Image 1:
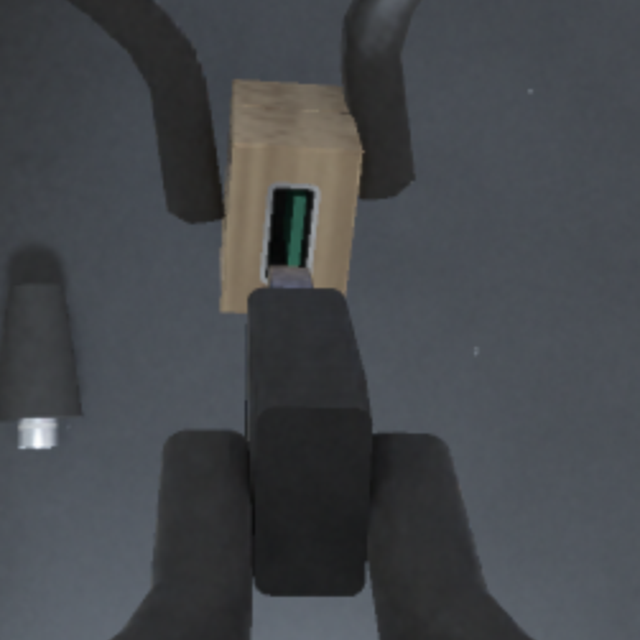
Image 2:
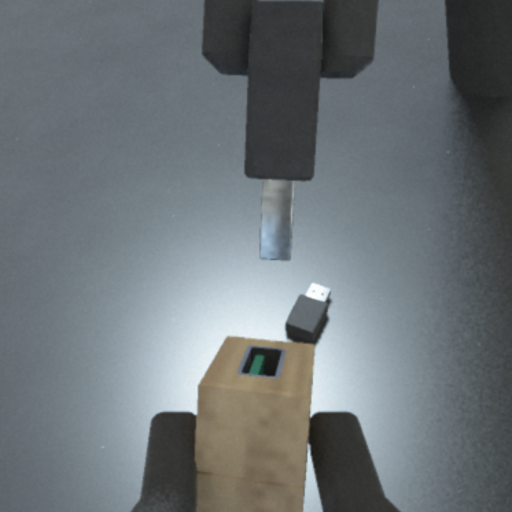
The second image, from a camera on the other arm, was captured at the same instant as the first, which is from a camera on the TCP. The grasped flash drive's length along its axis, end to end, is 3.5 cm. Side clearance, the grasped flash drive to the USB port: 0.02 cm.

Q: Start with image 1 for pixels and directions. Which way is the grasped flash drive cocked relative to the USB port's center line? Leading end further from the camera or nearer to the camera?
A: further

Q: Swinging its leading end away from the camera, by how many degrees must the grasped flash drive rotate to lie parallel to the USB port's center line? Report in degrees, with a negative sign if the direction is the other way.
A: -6

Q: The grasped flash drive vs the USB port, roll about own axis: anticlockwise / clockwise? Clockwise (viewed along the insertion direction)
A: anticlockwise

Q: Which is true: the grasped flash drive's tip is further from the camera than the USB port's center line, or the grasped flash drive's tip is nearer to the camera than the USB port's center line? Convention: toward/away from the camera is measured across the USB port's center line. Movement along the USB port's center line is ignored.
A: further

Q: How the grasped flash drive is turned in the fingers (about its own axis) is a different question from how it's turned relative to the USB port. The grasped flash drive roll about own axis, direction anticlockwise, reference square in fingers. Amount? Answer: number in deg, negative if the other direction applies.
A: 0

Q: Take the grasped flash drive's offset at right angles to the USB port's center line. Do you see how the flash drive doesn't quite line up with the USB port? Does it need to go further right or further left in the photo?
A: It needs to go further right.
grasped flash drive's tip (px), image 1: [287, 318]
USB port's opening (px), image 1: [289, 235]
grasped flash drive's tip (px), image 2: [276, 249]
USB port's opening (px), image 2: [262, 361]
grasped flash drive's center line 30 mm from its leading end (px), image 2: [286, 44]
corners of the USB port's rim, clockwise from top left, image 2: [251, 346], [282, 350], [275, 377], [240, 373]
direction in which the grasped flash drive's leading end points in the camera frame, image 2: [-0.02, 0.97, 0.23]
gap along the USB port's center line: 17 mm
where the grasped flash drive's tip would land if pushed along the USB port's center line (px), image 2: [269, 358]
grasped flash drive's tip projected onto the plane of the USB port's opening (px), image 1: [280, 245]
